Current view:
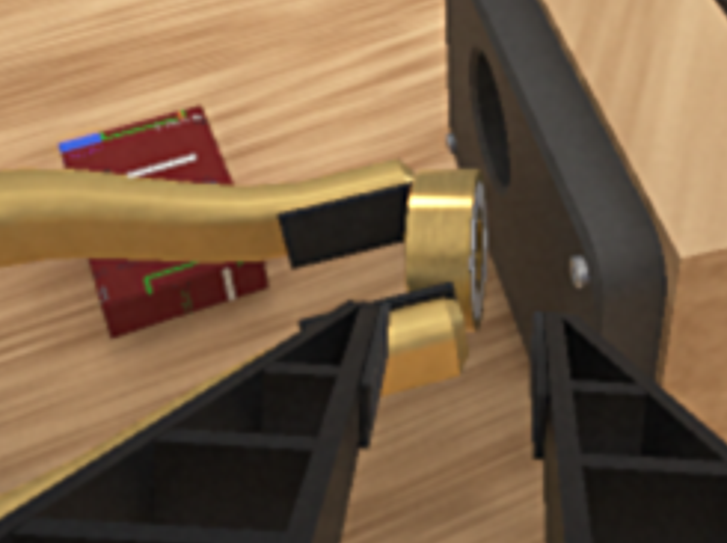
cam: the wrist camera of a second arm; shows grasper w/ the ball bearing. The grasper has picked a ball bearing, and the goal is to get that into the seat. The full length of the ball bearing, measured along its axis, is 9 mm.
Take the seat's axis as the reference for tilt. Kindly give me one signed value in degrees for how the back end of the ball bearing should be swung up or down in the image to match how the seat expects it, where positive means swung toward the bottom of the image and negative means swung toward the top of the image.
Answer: +12°

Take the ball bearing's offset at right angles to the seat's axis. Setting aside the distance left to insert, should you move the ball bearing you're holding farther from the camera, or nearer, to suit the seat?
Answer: Farther

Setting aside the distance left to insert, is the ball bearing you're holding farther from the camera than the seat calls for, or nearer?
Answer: Nearer

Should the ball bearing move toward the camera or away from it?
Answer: away

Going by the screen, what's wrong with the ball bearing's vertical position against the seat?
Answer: It's low

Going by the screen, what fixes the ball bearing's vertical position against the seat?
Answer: Bring it higher

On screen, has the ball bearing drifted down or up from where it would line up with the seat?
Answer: Down

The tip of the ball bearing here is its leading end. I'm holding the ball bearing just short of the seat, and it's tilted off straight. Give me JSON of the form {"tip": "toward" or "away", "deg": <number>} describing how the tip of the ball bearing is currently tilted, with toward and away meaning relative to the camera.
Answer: {"tip": "toward", "deg": 17}
